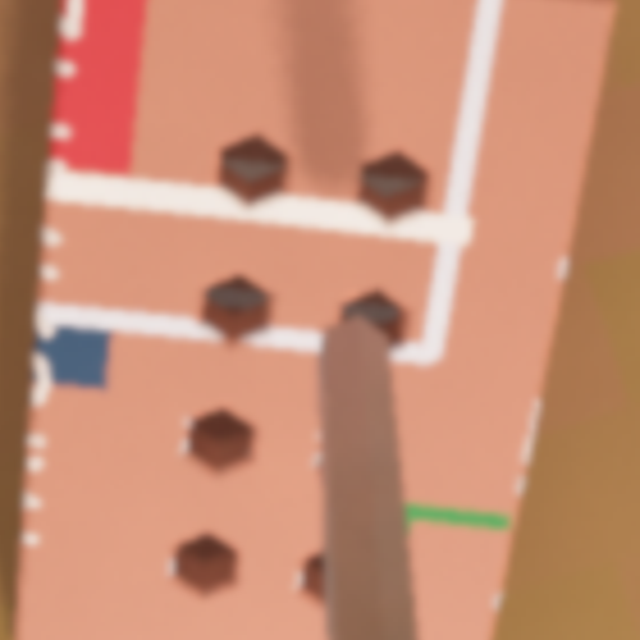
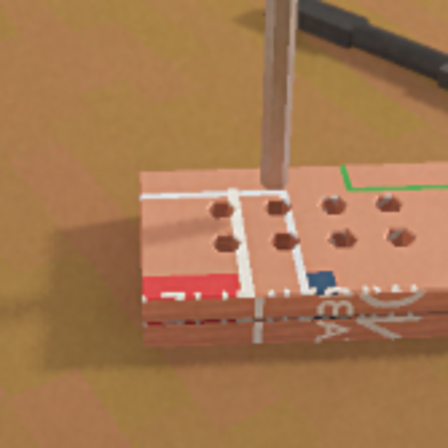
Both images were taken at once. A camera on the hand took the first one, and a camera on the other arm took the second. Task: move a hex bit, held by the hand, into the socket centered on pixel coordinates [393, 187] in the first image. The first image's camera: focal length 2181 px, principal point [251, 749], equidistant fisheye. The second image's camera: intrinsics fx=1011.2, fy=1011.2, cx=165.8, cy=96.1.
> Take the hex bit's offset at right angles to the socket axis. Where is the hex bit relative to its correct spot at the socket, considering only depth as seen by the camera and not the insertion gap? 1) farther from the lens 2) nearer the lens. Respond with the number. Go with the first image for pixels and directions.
1
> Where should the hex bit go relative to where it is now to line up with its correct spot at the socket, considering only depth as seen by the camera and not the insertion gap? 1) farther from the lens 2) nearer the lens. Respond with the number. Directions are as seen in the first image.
2
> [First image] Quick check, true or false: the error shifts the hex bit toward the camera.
False
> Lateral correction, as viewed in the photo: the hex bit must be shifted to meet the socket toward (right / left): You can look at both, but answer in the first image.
Right
